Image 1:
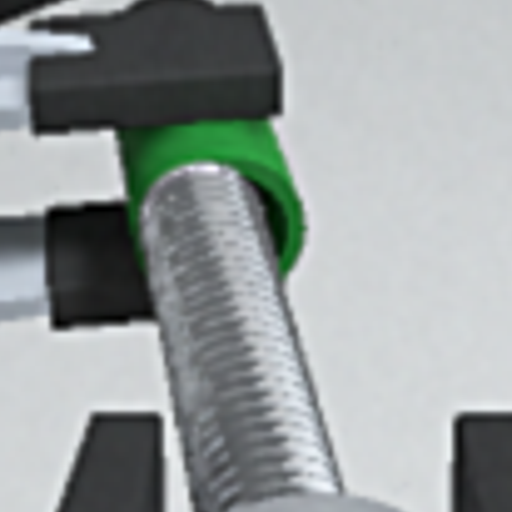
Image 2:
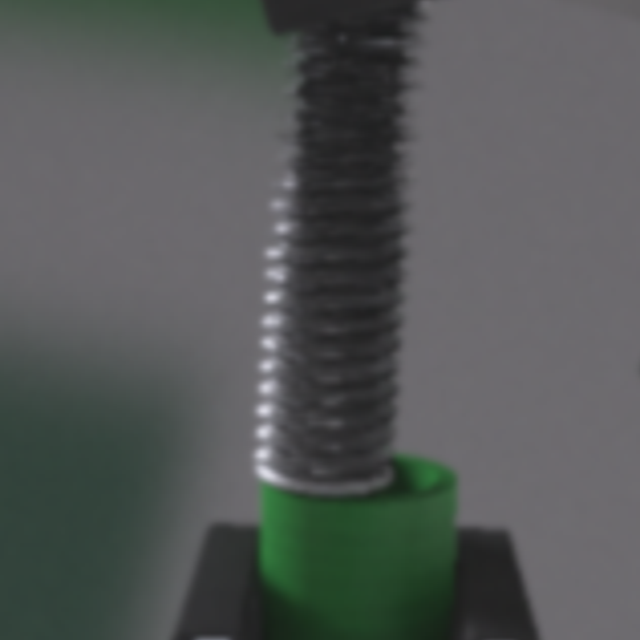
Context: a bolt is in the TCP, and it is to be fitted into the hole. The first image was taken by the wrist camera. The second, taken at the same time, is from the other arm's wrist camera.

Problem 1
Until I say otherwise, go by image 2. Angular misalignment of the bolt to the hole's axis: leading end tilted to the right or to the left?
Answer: left
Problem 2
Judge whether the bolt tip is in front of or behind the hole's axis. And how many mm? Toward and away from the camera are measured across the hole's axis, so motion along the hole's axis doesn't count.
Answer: in front, 2.2 mm
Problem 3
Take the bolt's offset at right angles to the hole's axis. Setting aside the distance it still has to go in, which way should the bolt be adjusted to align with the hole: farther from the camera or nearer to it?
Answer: Farther
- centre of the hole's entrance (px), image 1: (221, 235)
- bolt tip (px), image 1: (198, 213)
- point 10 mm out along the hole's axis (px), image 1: (236, 287)
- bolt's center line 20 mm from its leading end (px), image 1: (227, 332)
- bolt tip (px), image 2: (324, 476)
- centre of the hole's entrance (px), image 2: (359, 475)
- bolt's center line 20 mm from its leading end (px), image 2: (340, 242)
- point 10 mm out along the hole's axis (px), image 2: (361, 362)
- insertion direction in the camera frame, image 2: [-0.02, 0.93, 0.38]
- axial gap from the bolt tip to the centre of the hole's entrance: 0.4 mm
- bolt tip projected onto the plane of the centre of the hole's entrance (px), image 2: (324, 481)
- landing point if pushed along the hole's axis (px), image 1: (197, 211)
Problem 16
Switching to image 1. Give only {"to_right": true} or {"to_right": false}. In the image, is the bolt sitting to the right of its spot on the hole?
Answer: {"to_right": false}
